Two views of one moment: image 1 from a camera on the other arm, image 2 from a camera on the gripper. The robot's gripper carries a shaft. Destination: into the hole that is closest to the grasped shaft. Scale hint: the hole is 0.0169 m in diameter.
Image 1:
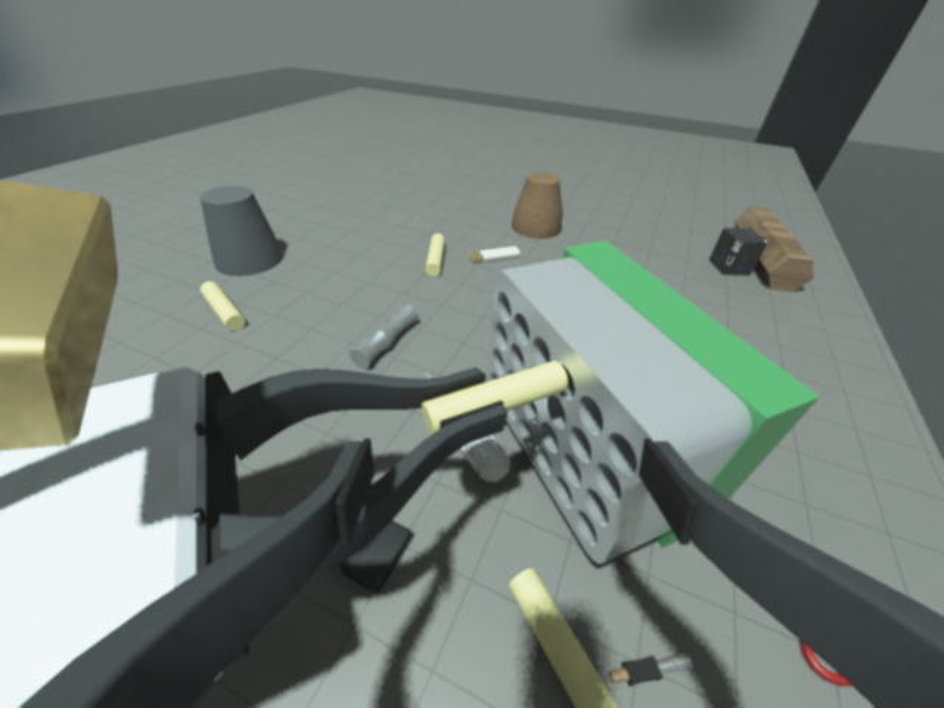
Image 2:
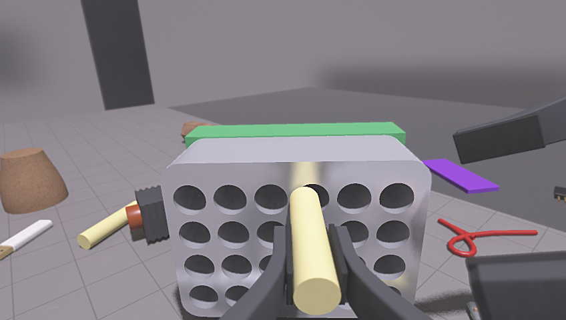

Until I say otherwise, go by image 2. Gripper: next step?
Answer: Swing the shaft's tail end 2° left, pivoting on its tip. Move the shaft 4.1 mm right. Then push it straight in.
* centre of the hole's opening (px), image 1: [564, 382]
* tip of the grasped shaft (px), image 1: [557, 376]
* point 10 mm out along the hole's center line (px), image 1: [545, 387]
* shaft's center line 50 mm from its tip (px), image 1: [458, 409]
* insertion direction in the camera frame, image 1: [0.92, -0.23, 0.31]
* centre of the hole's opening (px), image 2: [312, 199]
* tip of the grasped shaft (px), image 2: [304, 200]
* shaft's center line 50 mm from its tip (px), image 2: [313, 266]
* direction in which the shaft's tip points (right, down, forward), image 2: [0.00, -0.34, 0.94]
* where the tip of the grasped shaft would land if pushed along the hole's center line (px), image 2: [304, 199]
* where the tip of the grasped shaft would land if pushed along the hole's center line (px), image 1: [559, 376]
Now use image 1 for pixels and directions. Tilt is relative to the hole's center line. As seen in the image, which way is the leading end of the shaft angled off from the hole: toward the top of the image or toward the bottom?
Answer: top
